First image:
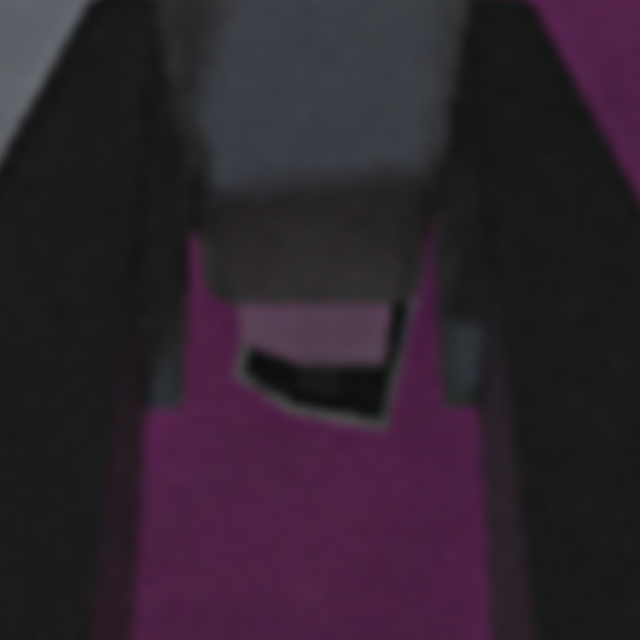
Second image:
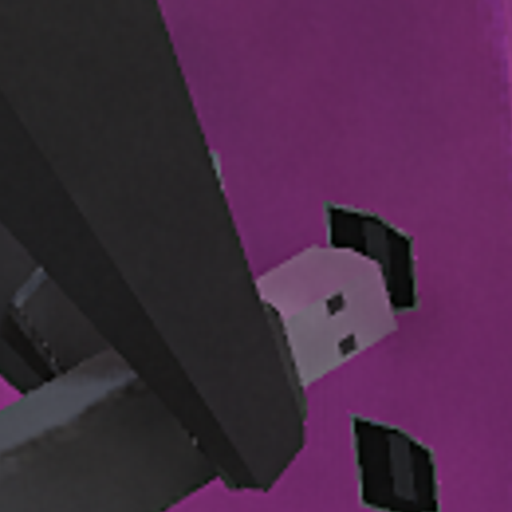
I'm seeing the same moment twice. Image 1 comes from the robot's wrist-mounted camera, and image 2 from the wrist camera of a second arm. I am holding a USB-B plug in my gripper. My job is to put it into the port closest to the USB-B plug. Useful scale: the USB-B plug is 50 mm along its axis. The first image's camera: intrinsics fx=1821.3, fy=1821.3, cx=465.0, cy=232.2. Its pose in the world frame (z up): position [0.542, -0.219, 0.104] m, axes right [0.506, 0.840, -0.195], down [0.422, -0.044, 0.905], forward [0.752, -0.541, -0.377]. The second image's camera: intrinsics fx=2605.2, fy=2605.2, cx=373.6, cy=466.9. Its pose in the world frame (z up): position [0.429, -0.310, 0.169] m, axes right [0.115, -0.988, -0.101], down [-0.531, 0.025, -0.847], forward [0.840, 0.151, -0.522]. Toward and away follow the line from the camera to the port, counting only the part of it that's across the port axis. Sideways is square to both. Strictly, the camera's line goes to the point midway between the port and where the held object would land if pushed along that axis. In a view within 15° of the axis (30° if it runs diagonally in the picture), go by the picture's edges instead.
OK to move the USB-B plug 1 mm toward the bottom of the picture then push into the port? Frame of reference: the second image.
No. That move goes the wrong way. Tilt the USB-B plug's tail end 4° toward the bottom of the picture and 5° to the near side, pivoting on its tip. Twist it 13° clockwise, as seen from its tail end. Shift the USB-B plug 1 mm toward the top of the picture. Then guide it straight in.
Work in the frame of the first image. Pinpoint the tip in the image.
(313, 292)
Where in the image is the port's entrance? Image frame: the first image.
(326, 333)
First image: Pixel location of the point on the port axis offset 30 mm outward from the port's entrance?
(251, 73)
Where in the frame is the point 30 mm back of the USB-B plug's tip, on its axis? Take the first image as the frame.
(313, 19)
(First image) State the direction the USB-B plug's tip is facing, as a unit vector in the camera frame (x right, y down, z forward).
[-0.08, 0.37, 0.93]
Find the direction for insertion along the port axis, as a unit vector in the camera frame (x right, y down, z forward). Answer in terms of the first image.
[0.03, 0.39, 0.92]
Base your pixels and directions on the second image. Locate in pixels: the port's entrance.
(372, 262)
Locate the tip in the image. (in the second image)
(358, 292)
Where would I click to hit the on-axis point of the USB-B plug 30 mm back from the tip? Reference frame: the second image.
(83, 460)
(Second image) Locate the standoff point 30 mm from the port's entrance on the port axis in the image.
(132, 436)
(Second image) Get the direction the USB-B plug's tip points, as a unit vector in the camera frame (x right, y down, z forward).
[0.67, -0.45, 0.59]
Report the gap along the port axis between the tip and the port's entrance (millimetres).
3 mm
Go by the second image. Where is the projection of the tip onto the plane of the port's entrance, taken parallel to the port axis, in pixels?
(380, 276)
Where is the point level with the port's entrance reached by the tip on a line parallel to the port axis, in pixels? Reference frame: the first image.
(319, 312)
